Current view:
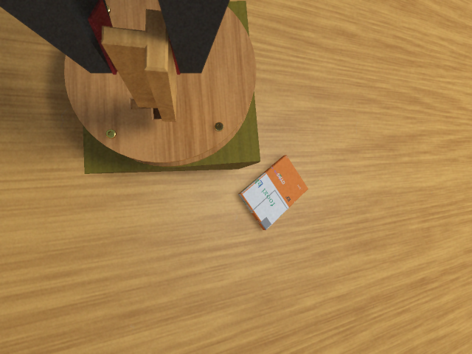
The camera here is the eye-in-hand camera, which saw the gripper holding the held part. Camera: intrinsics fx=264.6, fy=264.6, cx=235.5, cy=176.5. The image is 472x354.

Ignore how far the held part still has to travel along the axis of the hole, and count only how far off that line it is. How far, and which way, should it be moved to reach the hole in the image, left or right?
9.3 mm left
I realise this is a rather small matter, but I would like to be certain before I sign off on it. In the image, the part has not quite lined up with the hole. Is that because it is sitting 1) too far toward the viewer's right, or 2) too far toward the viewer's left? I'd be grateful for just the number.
1
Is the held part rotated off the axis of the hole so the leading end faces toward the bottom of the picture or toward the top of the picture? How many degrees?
2° up
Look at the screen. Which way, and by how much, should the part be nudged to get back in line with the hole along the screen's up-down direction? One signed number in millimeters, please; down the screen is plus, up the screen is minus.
-5.3 mm
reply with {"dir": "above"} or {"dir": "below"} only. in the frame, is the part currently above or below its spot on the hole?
{"dir": "below"}
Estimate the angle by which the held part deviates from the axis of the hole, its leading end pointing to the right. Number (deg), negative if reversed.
-7
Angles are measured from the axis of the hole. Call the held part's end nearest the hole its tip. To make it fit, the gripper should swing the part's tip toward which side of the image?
Right
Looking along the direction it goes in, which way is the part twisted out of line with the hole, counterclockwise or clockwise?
It's twisted 5° clockwise out of line.
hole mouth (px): (147, 102)
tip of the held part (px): (157, 103)
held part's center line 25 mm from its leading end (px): (152, 86)
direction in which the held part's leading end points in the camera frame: [-0.18, 0.05, 0.98]
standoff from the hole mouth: 13.1 mm
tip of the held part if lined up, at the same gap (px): (141, 94)
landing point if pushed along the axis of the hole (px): (163, 111)
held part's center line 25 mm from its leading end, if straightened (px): (144, 84)
